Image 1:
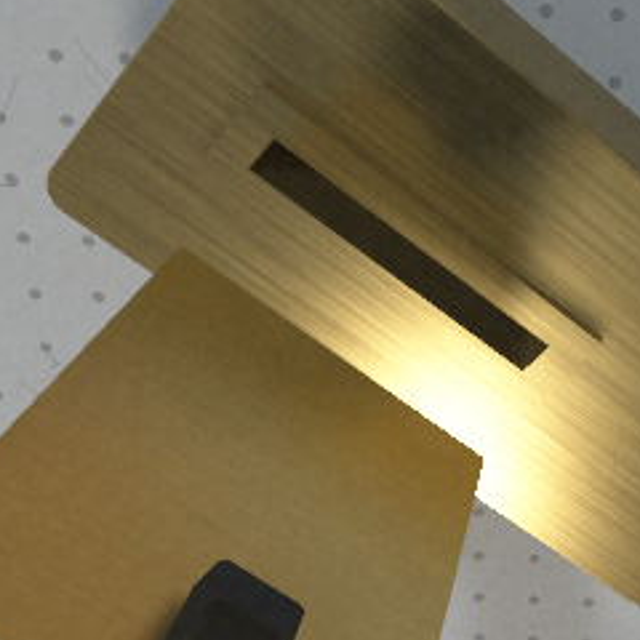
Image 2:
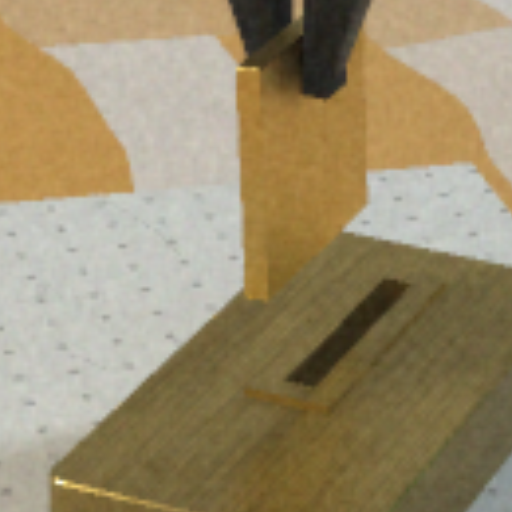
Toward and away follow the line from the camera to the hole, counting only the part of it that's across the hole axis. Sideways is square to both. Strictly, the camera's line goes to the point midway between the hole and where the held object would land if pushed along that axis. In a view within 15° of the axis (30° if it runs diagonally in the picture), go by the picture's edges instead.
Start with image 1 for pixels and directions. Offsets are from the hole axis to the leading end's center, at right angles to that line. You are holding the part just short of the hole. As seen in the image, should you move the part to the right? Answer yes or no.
Yes
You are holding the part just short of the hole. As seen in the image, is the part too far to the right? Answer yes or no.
No
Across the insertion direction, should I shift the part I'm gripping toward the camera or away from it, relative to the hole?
I should shift it toward the camera.
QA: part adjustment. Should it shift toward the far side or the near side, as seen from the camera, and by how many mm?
Near side, 9.6 mm
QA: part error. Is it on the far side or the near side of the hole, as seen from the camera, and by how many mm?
Far side, 9.6 mm
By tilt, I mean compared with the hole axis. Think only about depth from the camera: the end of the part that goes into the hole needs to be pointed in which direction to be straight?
Away from the camera
